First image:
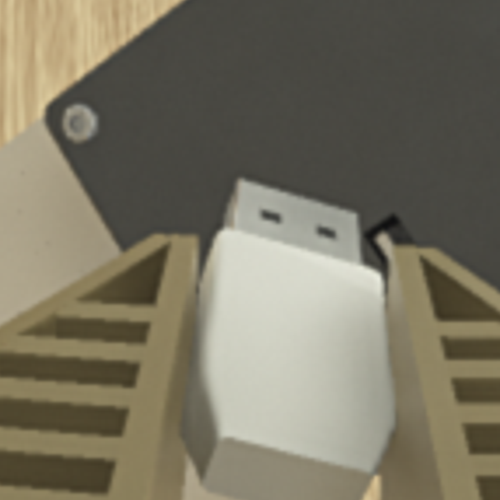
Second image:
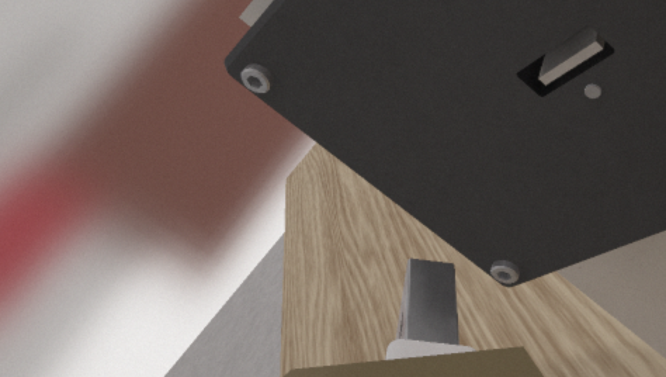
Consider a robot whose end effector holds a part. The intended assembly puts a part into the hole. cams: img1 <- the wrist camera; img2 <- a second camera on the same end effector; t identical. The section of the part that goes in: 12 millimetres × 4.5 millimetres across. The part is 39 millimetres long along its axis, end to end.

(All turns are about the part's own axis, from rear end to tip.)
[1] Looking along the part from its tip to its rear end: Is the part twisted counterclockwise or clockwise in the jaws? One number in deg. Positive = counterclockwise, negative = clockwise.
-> 15.1
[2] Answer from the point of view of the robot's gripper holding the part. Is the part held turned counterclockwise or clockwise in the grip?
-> clockwise
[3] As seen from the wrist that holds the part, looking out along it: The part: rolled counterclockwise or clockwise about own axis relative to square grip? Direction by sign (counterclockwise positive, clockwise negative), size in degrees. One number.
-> -15.1
